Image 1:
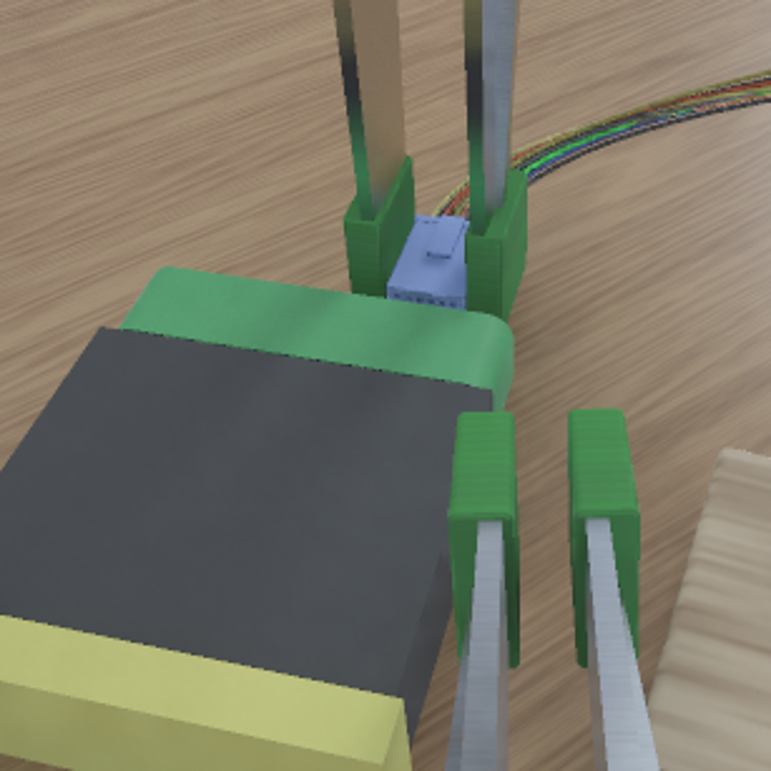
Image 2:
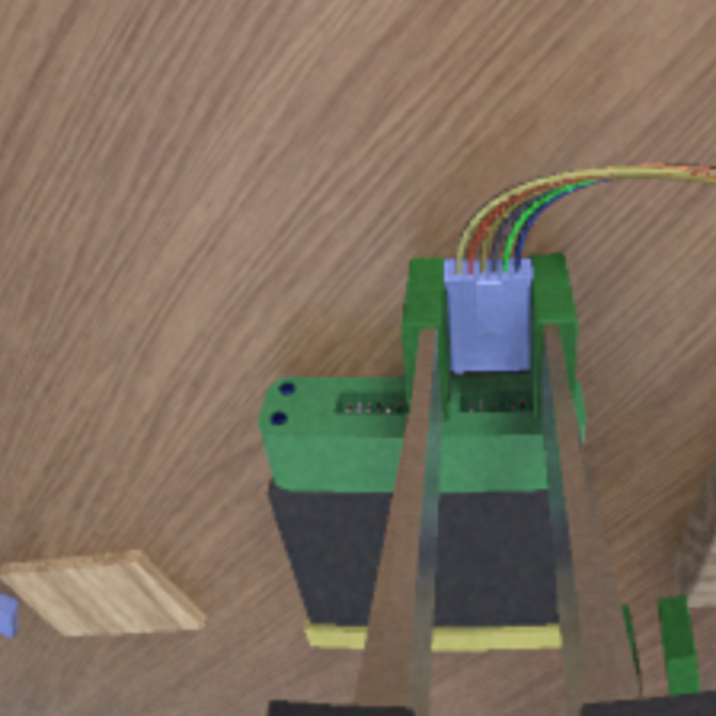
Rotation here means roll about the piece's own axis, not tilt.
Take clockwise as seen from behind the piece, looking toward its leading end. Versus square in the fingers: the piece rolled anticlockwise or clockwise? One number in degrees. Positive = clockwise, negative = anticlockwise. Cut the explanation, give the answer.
0.0
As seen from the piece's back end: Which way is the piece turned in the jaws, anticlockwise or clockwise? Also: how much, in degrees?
0.0 degrees
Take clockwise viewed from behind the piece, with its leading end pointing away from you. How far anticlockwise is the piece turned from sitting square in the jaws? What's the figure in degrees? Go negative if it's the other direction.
0.0
